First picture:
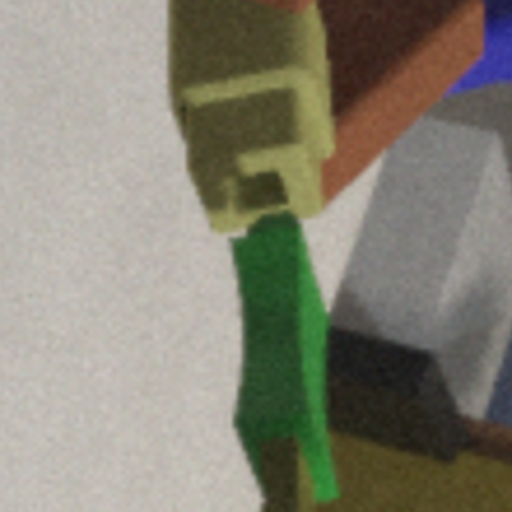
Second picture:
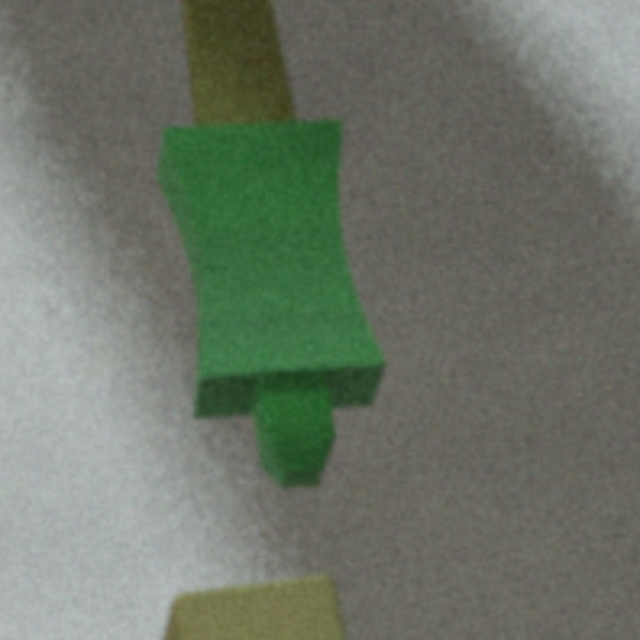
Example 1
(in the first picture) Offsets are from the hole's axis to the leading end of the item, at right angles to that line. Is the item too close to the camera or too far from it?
Too close
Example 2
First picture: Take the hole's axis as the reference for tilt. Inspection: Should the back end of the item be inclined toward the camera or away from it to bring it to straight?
The back end should be inclined 2° away from the camera.
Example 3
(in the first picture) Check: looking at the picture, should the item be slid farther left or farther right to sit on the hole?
Farther left
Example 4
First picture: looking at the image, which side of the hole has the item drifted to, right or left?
right
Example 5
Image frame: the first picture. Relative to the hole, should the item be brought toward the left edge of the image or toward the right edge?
It should be brought toward the left edge.
